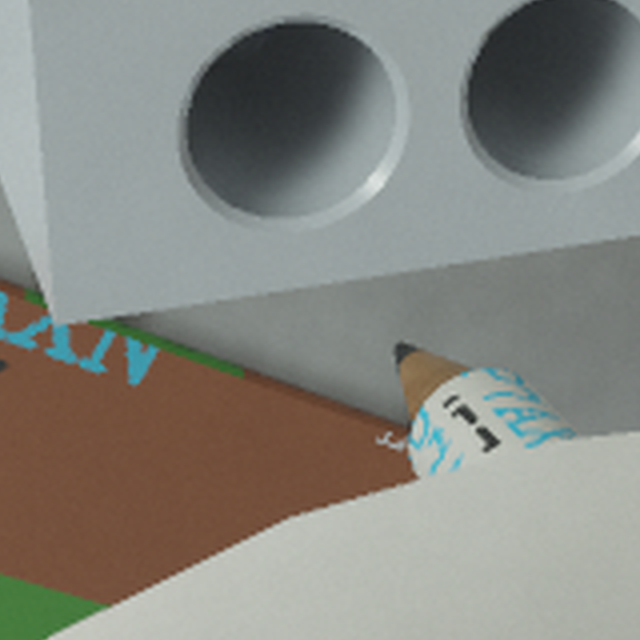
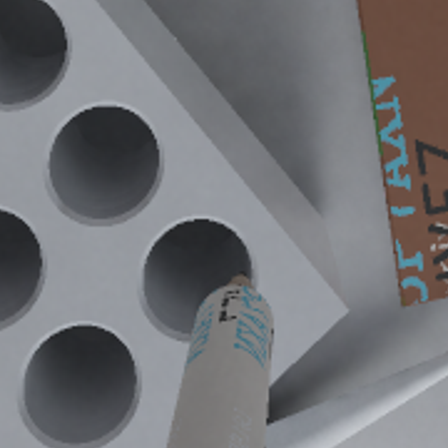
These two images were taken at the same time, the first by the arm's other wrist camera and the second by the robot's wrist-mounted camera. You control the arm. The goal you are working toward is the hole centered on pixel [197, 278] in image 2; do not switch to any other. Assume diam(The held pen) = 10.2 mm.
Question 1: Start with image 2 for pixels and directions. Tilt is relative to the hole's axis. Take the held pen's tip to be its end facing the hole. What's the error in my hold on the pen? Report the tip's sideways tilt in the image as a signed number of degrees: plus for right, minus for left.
5°

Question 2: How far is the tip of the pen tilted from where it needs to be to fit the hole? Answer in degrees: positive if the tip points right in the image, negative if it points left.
+5°

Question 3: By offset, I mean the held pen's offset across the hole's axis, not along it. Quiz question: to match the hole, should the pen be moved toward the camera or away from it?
Away from it

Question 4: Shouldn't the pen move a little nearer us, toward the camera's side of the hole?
No
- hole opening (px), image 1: (295, 125)
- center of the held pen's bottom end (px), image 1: (400, 348)
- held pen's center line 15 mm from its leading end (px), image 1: (469, 425)
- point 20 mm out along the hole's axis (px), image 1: (360, 221)
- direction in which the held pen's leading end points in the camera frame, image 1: [-0.47, -0.28, 0.84]
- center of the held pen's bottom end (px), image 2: (242, 274)
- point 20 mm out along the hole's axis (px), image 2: (196, 333)
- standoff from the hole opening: 22 mm
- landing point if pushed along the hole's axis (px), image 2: (238, 221)
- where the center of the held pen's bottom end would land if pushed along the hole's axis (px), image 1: (328, 234)
